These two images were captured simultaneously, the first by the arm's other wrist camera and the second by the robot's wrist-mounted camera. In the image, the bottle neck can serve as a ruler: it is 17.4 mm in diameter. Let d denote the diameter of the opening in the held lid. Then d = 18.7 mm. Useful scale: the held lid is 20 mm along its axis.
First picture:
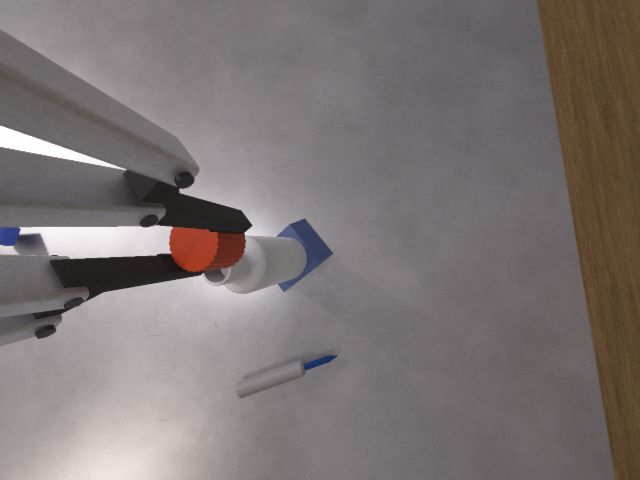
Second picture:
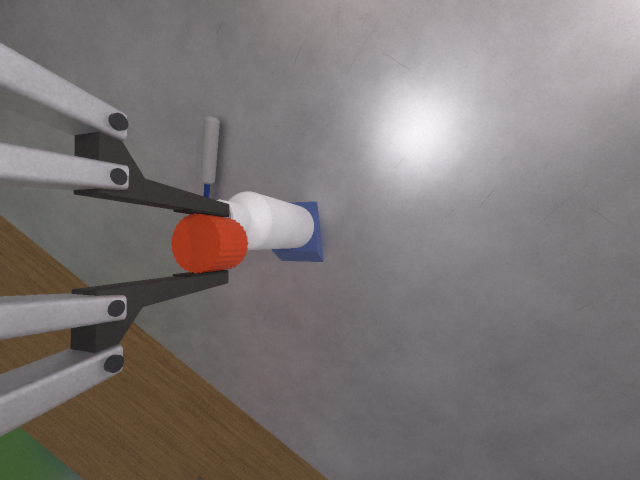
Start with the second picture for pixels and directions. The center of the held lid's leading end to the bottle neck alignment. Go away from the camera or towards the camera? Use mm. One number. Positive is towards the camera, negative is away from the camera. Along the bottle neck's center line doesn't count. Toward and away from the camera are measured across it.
-6.4
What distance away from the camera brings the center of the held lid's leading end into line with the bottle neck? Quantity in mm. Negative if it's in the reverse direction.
6.4
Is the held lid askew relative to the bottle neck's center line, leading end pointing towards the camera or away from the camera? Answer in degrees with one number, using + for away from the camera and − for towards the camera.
1
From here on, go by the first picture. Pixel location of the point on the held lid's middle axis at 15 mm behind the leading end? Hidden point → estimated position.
(201, 242)
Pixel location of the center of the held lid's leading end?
(223, 242)
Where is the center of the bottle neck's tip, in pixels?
(215, 268)
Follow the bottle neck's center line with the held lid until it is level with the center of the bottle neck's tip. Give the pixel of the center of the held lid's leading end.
(226, 242)
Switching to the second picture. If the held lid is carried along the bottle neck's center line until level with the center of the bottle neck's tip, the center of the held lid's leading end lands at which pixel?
(228, 243)
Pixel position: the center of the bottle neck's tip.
(218, 217)
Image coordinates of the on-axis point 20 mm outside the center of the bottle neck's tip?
(187, 213)
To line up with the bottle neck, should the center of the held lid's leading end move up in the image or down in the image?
up
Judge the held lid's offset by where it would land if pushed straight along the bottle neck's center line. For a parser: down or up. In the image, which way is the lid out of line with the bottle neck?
down
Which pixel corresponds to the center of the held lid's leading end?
(225, 243)
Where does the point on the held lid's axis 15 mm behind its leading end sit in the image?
(203, 243)
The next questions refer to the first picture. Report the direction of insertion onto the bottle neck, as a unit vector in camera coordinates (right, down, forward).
[0.26, 0.00, 0.96]
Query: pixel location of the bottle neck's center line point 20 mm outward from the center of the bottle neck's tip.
(185, 272)
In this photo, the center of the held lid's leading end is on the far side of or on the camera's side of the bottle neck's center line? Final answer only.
camera's side
